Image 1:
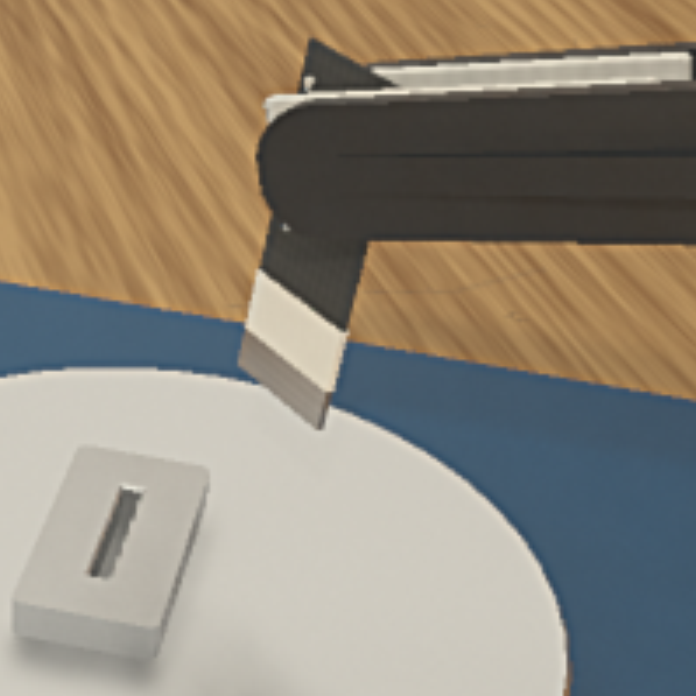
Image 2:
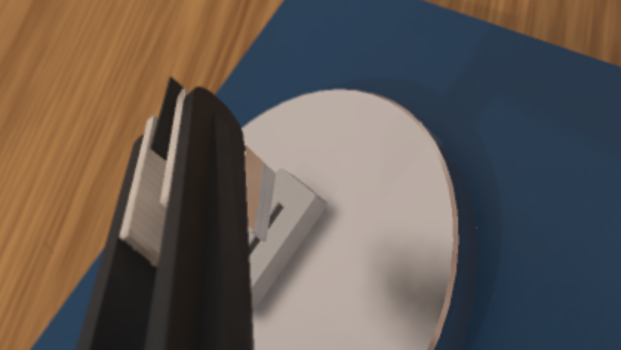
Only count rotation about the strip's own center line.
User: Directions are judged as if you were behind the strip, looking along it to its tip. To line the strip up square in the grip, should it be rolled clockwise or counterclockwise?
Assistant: Counterclockwise
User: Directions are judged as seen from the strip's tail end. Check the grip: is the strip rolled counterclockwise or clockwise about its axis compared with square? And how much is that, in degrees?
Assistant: Clockwise, 27°
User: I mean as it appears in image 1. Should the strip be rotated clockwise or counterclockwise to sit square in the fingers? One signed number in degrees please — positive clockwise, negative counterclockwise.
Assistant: -27
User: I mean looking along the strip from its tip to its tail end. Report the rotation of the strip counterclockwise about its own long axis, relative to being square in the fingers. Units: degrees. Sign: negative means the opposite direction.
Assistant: 27
